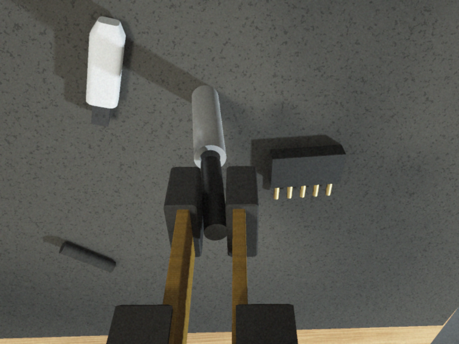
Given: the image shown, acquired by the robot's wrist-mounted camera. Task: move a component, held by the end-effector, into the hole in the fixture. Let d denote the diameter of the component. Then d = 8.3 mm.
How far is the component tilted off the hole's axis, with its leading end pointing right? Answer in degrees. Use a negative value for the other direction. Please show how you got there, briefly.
Leading end at [210, 163]
30 mm back along its center line: [215, 218]
If it were straight, that would be at [215, 218]
The difference has a component of 0.2 px left
At about 2.89 px/mm, that's 0.2 / 2.89 = 0.1 mm
Its rear end leans asin(0.1 / 30) = 0° that way
Answer: 0

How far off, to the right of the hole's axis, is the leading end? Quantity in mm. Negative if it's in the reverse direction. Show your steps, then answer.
Leading end at [210, 163], hole at [210, 158]
Gap along the axis ≈ 3.7 mm
Pushed straight in, it lands at [210, 158]
Its miss has a component of 0.1 px right
Scale that way ≈ 2.45 px/mm
Offset = 0.1 / 2.45 = 0.0 mm
Answer: 0.0
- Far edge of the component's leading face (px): [211, 171]
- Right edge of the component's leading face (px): [220, 163]
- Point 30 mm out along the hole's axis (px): [214, 210]
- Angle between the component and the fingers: 6°
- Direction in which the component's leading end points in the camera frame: [-0.08, -0.65, 0.76]
